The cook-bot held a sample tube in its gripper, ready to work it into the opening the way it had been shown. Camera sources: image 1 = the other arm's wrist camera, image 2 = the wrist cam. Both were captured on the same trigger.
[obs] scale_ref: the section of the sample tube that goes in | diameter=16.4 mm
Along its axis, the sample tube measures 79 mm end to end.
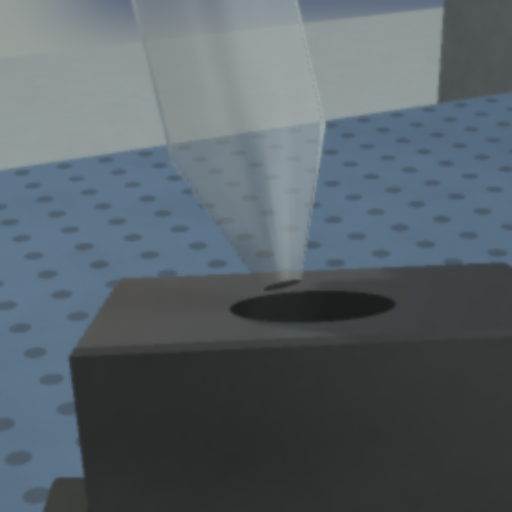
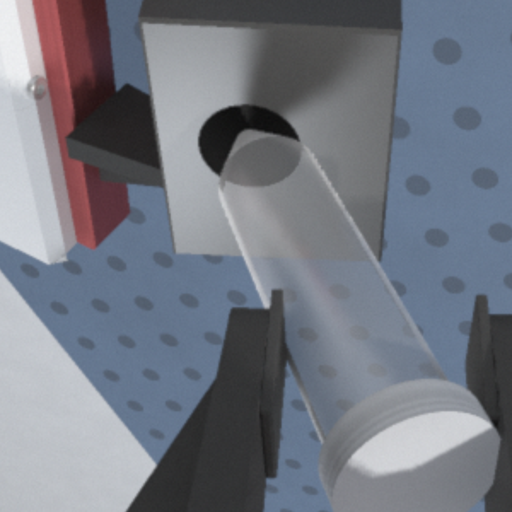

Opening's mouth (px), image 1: [312, 305]
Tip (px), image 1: [282, 285]
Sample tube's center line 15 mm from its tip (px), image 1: [247, 140]
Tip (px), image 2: [248, 141]
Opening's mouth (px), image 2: [249, 147]
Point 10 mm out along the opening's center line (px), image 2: [244, 186]
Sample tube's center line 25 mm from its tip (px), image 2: [287, 219]
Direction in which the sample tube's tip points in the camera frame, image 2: [-0.31, -0.63, 0.71]
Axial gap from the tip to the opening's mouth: 2 mm
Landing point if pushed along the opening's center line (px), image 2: [249, 132]
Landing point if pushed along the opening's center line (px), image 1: [282, 306]

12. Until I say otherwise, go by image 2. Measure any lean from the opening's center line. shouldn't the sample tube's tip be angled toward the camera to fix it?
yes

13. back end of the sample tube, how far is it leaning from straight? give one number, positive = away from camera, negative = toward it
-14°

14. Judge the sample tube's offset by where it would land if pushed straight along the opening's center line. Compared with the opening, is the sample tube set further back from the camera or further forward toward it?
Further forward

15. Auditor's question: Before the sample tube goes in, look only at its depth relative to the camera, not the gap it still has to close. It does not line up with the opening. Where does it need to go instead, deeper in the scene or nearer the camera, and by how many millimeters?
Deeper in the scene, 3 mm

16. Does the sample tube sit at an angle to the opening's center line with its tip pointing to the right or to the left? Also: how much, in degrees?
17 degrees left

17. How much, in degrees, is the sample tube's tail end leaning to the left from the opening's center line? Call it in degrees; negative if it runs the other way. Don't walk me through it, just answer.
-17

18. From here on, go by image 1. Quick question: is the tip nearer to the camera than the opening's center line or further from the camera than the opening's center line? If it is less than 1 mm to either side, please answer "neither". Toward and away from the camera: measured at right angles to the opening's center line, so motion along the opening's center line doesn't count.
neither
